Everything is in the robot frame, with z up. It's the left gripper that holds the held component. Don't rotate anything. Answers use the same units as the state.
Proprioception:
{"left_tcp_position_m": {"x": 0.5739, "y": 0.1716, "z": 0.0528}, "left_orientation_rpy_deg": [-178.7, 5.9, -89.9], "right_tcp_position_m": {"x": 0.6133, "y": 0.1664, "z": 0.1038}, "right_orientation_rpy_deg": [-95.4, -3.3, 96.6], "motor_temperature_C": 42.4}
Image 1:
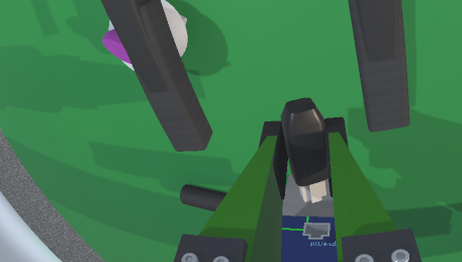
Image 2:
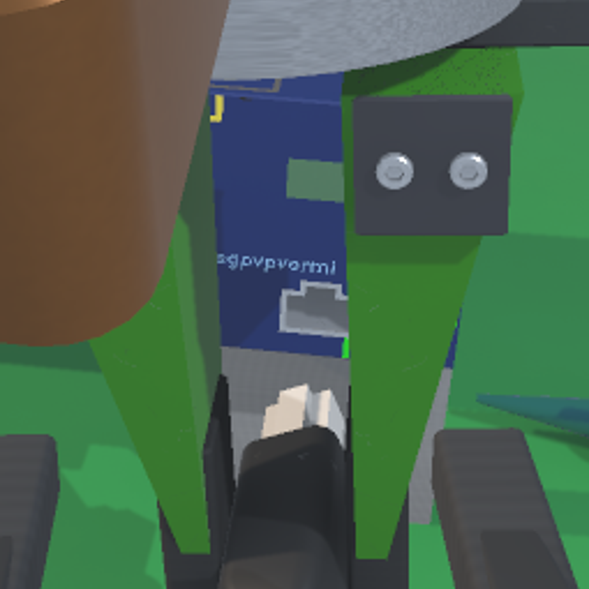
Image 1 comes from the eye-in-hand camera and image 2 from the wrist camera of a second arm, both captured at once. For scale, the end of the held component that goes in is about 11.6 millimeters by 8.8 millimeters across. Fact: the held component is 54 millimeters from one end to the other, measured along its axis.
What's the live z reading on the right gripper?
0.1038 m
